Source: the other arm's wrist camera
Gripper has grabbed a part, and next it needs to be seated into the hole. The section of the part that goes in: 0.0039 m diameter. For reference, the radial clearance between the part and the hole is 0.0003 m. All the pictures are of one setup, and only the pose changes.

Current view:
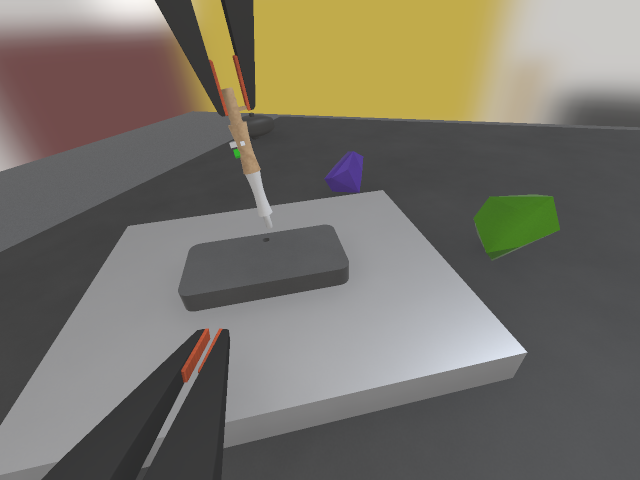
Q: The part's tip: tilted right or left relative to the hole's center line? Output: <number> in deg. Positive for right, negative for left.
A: +7
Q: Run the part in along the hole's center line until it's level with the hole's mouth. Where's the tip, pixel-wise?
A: x=271, y=238

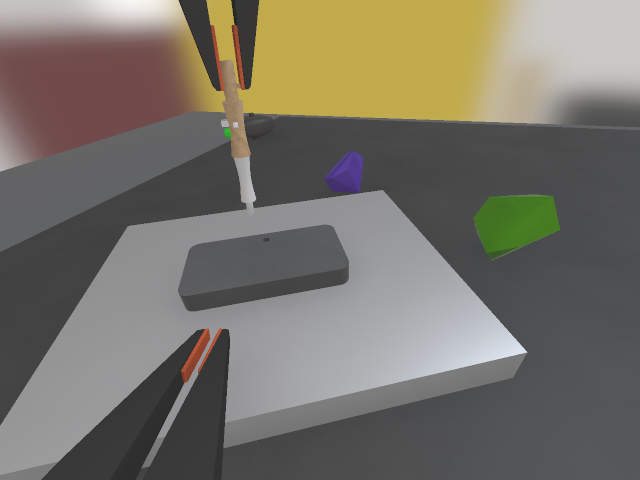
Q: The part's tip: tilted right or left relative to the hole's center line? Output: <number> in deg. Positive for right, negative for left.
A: -2
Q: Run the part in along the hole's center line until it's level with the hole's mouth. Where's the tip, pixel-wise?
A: x=256, y=240

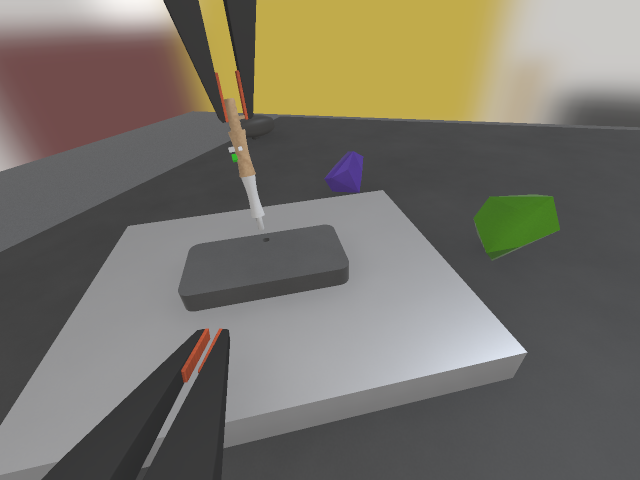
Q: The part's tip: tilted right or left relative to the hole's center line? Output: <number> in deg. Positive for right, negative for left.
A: +3
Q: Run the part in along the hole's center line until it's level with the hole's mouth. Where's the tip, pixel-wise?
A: x=262, y=231

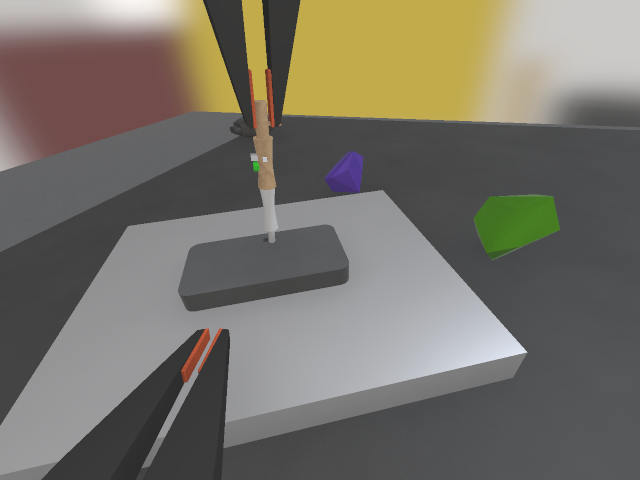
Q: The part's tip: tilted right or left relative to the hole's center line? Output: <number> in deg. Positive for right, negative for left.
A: -4
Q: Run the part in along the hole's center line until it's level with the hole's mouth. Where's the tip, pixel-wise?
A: x=272, y=245

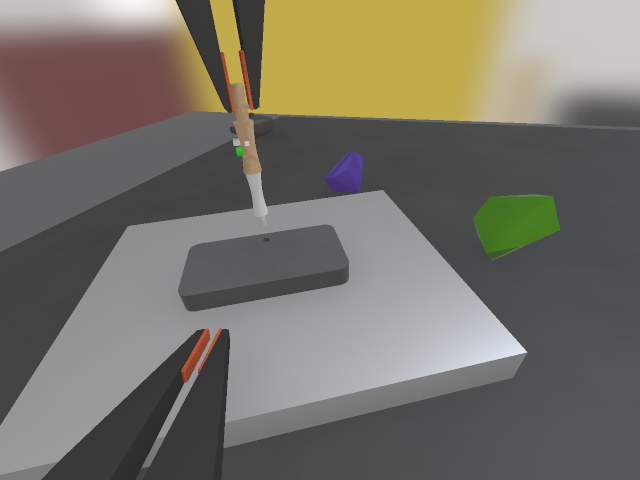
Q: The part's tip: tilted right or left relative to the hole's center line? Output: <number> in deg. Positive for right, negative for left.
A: 0
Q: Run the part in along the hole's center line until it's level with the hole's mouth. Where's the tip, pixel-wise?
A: x=266, y=239

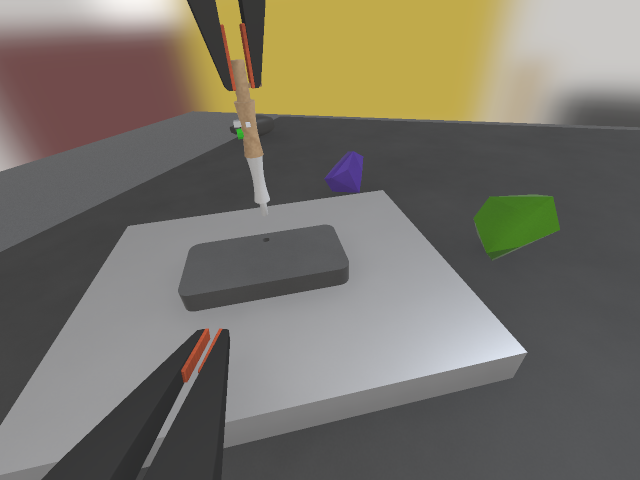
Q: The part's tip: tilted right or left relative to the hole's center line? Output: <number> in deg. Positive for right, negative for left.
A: 0
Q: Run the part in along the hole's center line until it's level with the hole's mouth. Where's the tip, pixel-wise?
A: x=269, y=241
